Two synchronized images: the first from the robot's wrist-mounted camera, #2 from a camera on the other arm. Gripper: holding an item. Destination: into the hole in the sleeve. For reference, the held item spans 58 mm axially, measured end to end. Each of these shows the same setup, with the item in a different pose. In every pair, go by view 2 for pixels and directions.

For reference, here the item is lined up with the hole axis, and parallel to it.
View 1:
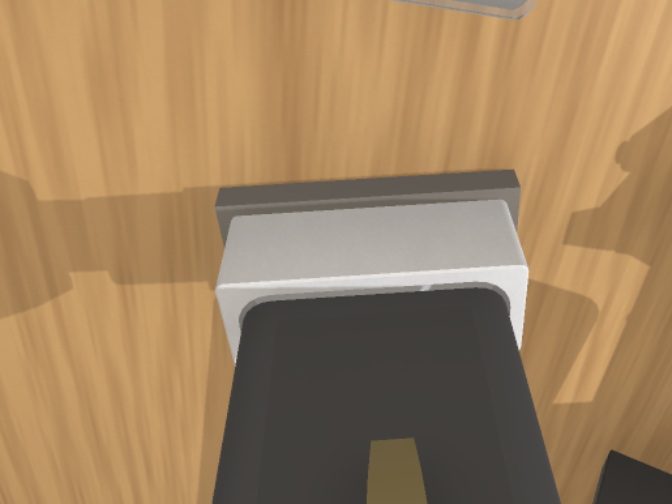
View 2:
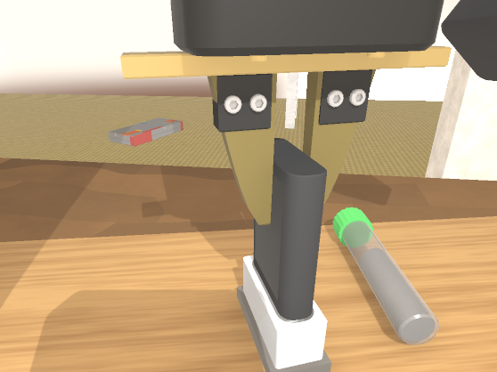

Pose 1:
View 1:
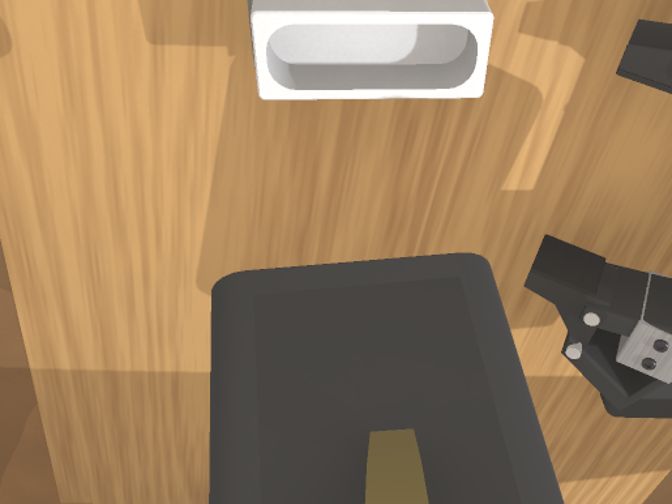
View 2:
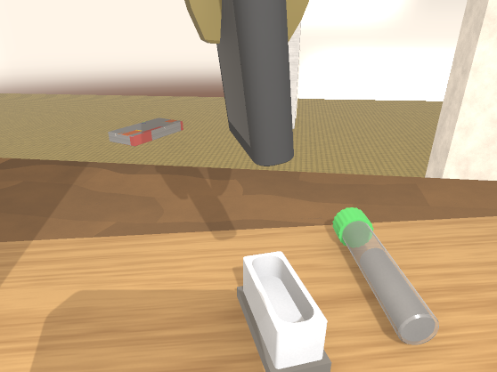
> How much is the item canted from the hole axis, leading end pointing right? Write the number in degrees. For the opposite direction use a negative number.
6
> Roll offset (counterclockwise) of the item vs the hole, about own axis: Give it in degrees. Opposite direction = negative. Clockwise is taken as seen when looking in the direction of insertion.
0
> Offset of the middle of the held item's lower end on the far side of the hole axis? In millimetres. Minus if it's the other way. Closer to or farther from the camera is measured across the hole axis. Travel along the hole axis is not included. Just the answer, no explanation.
4
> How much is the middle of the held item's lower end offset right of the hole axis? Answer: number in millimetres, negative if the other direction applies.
-10
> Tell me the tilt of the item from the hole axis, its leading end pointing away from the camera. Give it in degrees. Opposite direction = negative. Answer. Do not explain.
7
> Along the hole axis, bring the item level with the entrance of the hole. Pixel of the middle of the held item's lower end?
(256,278)
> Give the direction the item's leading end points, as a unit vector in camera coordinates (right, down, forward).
[0.13, 0.83, 0.54]
